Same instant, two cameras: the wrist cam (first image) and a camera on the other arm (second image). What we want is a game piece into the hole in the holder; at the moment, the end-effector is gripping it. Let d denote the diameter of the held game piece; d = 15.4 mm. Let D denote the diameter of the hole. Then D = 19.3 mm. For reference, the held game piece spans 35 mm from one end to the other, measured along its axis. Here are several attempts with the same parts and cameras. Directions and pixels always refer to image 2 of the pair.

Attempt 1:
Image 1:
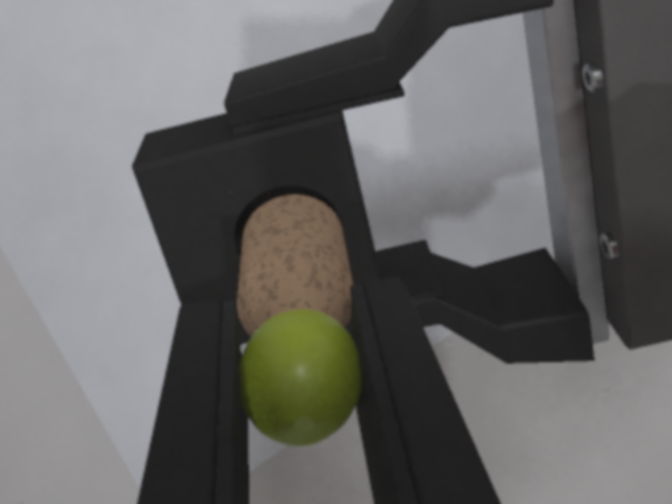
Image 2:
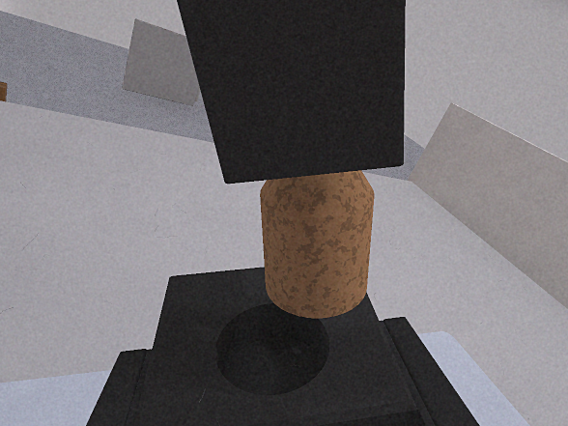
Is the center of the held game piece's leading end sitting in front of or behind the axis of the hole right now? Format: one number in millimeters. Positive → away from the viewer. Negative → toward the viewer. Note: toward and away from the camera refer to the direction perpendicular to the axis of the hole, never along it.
-0.8
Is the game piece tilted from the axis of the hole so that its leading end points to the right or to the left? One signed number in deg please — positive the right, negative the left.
0.1
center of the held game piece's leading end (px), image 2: [316, 284]

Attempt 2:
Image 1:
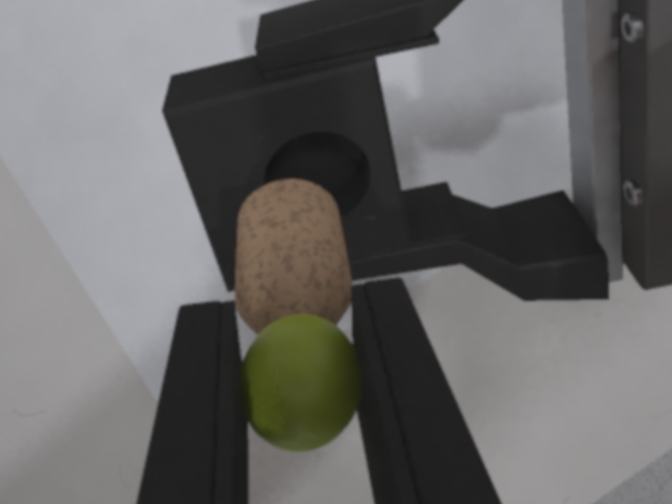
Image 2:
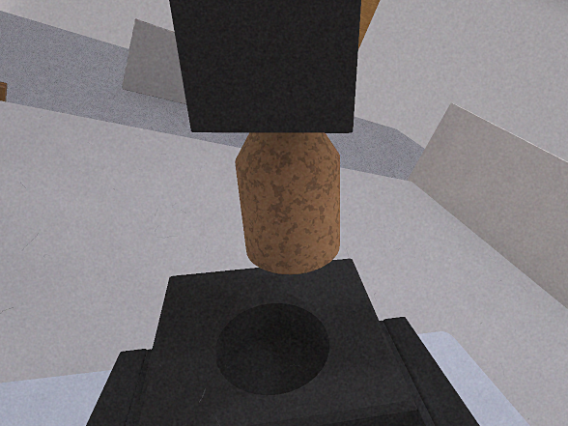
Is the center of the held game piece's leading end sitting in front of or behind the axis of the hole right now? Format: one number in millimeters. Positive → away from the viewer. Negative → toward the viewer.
5.7
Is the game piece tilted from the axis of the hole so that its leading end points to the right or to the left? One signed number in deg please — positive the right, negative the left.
1.9
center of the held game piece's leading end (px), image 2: [293, 247]

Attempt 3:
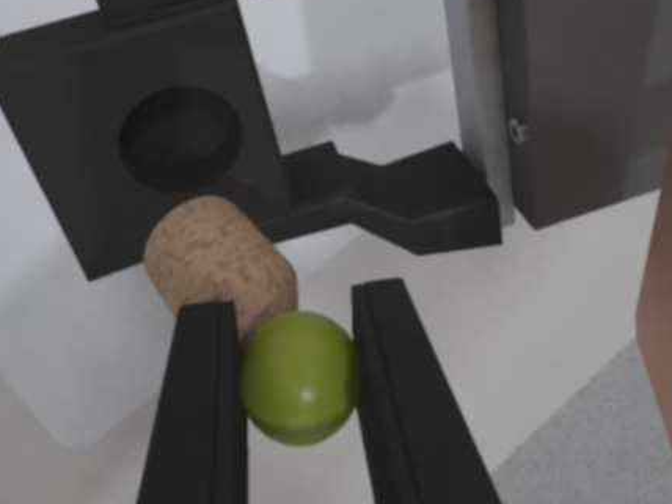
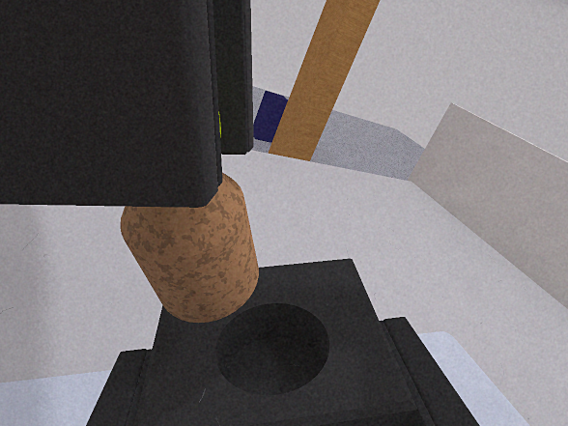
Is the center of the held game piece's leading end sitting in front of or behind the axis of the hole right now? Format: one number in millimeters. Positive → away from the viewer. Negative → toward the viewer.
2.8
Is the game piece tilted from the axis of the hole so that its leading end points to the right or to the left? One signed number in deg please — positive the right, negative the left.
5.3
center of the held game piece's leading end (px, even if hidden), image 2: [209, 277]

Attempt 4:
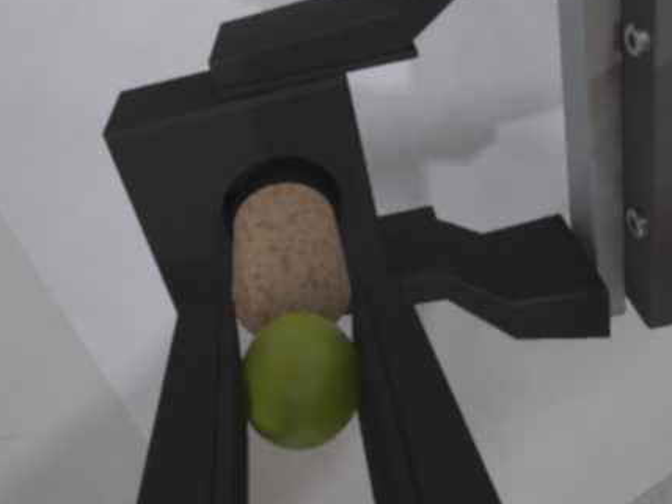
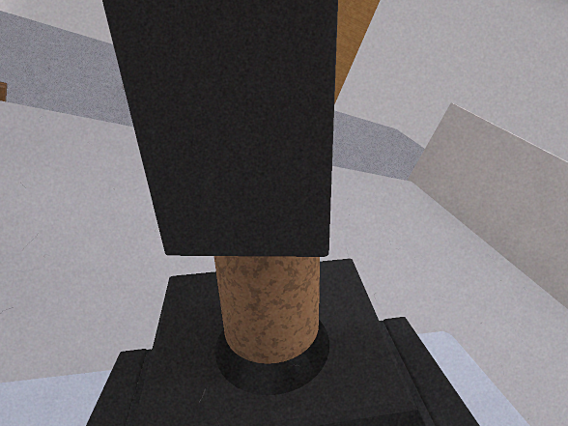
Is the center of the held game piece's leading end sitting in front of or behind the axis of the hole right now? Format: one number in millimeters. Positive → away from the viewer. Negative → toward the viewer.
0.0
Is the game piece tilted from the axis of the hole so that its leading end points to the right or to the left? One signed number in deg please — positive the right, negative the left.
0.0
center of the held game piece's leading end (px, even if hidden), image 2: [272, 326]

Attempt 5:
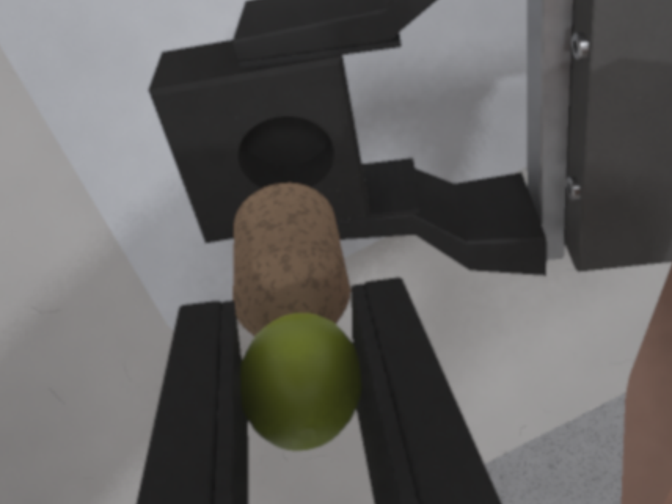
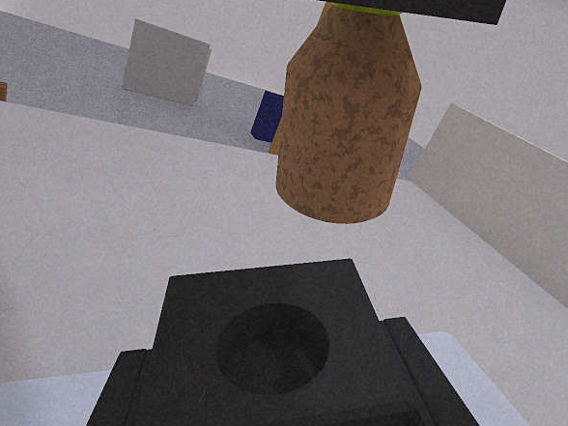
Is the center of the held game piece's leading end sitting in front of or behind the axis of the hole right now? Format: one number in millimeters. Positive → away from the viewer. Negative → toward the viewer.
-0.3
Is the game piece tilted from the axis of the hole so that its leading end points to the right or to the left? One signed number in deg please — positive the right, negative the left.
-7.0
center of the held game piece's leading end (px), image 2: [332, 192]

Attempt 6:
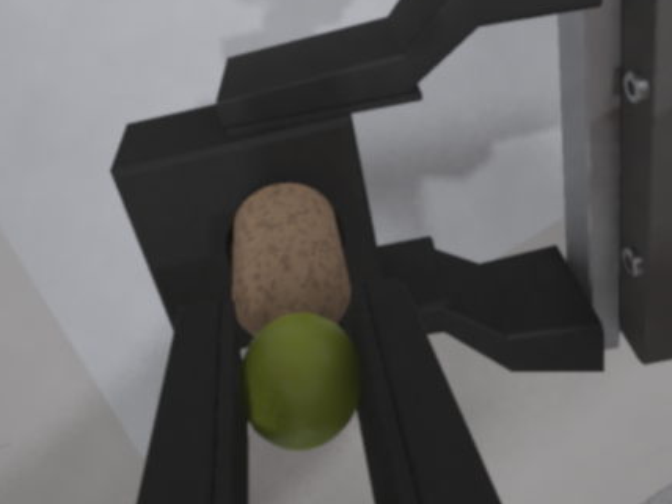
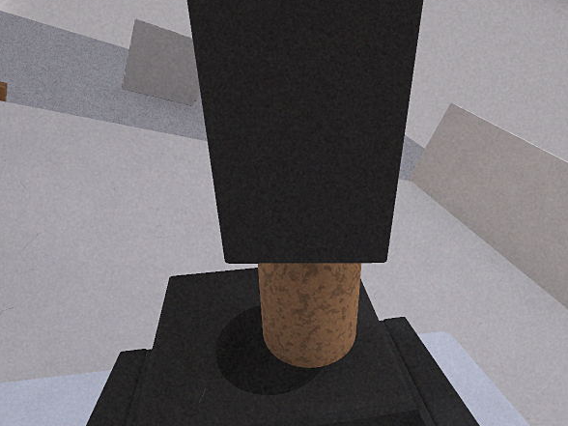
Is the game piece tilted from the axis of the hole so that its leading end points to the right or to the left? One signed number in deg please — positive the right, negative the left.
0.0
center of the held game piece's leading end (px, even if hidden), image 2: [309, 330]
